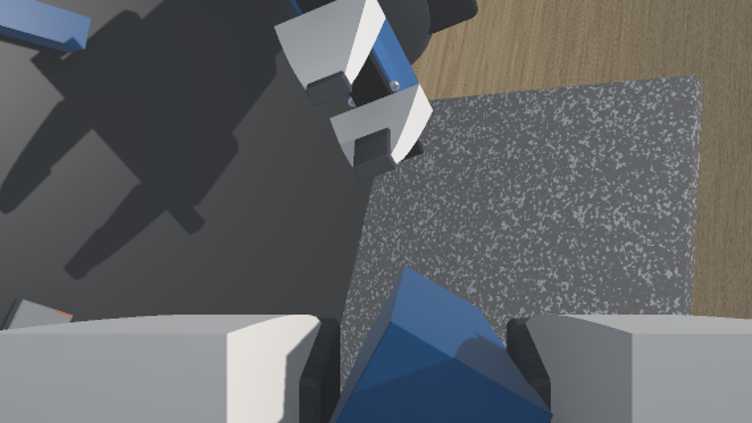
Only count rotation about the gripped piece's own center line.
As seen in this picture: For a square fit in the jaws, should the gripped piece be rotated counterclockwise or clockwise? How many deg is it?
29 degrees counterclockwise

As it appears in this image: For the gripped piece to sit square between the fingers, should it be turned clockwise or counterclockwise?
Counterclockwise

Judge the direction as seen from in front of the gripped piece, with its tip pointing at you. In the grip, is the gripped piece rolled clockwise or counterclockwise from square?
Counterclockwise

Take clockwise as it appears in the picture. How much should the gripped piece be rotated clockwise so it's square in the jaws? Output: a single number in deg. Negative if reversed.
-29
